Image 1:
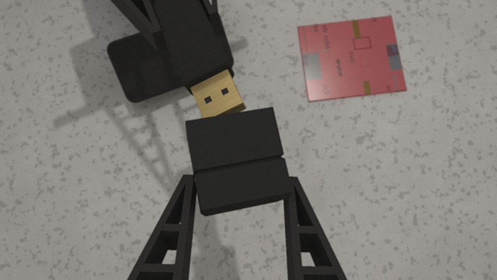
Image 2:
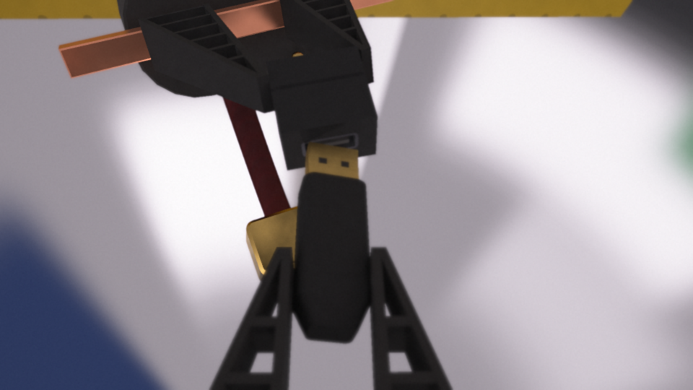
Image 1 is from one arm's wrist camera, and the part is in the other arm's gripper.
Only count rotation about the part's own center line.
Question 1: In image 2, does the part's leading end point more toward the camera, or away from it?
Away
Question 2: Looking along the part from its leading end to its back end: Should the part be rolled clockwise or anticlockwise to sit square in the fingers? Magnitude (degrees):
Clockwise, 13°
